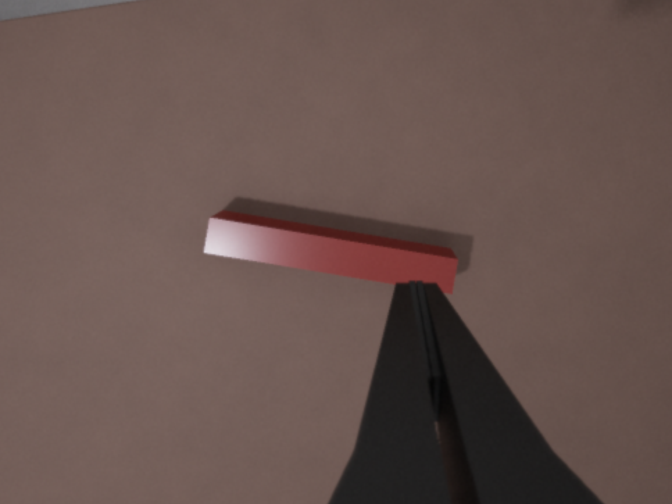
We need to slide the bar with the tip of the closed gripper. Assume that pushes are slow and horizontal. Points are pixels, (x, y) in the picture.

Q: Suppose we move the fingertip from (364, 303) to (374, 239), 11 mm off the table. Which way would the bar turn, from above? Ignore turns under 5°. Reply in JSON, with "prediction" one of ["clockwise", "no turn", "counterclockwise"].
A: {"prediction": "counterclockwise"}
